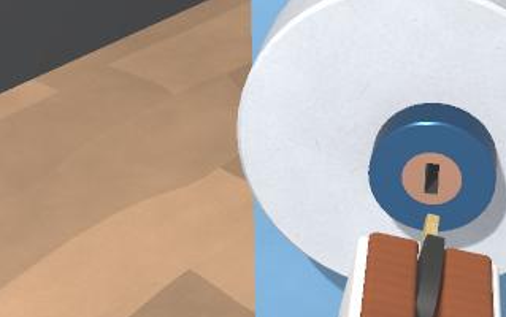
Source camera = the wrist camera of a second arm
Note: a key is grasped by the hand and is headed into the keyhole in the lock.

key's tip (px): [431, 220]
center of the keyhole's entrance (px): [431, 178]
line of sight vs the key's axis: 33°
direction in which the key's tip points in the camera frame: [0.08, -0.35, 0.93]
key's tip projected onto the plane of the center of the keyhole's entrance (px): [434, 193]

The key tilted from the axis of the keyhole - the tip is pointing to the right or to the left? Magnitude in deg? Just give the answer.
0°

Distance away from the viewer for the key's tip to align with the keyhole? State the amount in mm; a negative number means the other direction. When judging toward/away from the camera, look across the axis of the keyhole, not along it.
-3.6

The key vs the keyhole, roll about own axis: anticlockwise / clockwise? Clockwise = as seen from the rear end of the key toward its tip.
clockwise
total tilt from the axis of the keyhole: 1°
